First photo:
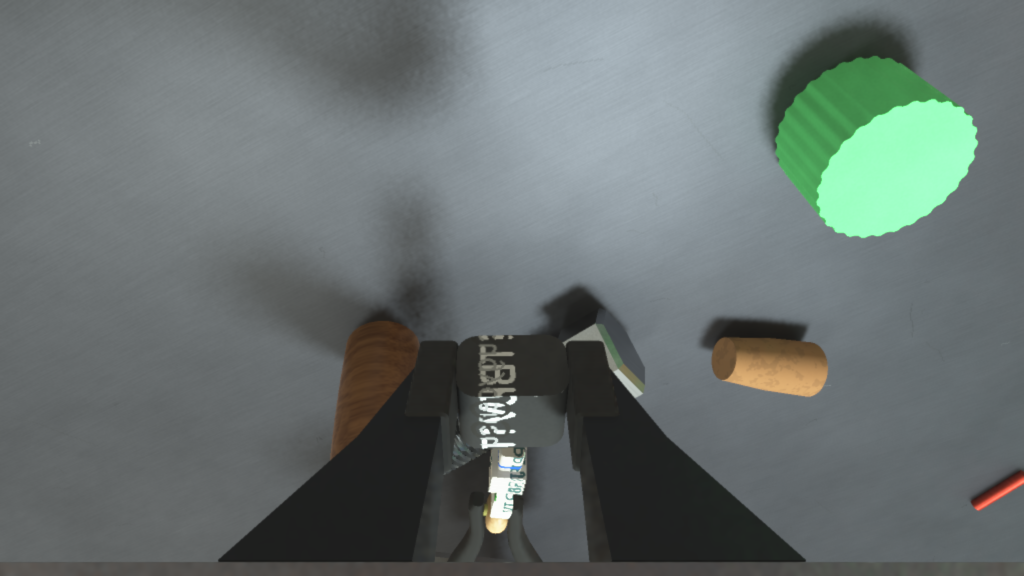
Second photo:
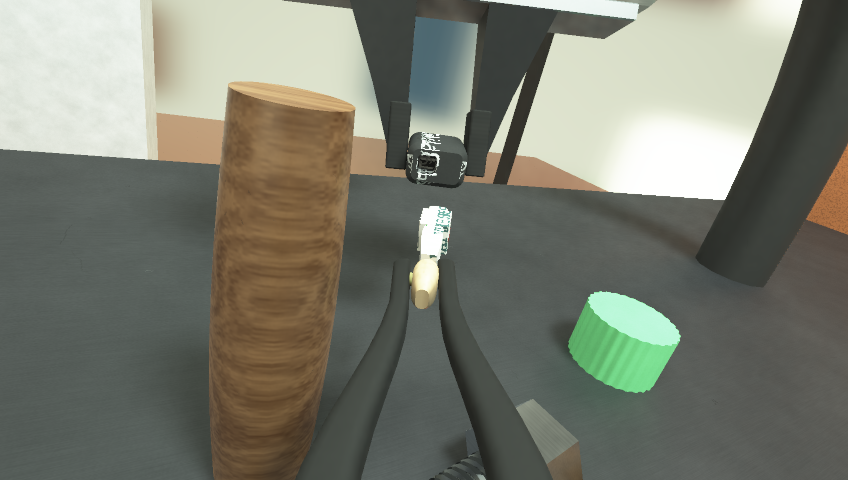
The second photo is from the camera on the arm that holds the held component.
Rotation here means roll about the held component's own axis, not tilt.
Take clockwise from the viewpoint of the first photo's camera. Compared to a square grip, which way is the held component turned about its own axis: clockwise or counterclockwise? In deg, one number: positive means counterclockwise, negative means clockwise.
5

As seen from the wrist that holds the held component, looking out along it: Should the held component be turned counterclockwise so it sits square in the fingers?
Yes

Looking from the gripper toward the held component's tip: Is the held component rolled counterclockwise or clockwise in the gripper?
Clockwise
